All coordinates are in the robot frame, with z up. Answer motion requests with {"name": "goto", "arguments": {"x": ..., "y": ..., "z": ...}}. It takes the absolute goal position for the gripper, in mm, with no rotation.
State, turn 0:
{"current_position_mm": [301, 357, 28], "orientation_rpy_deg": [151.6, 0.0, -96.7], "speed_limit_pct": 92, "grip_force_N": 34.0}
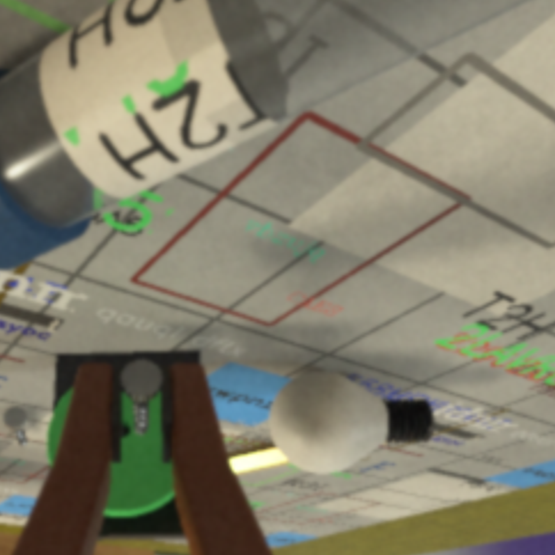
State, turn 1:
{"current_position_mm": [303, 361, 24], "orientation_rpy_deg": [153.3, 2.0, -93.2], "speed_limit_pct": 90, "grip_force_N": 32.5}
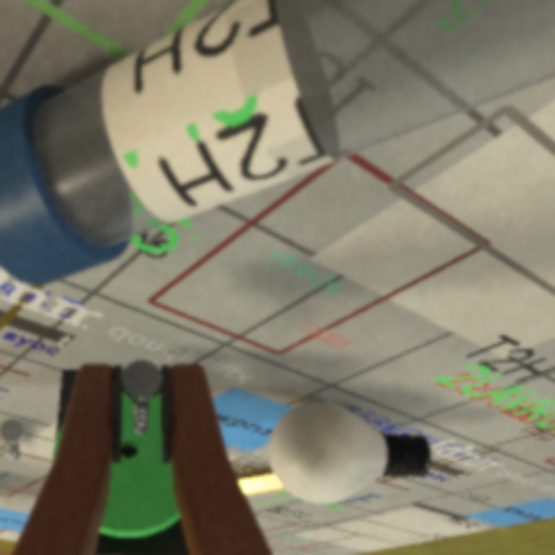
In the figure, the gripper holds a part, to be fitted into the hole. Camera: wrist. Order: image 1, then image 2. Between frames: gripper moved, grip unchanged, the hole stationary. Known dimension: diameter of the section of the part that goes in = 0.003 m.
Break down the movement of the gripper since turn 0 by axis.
[2, 4, -4]
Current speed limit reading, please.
90%
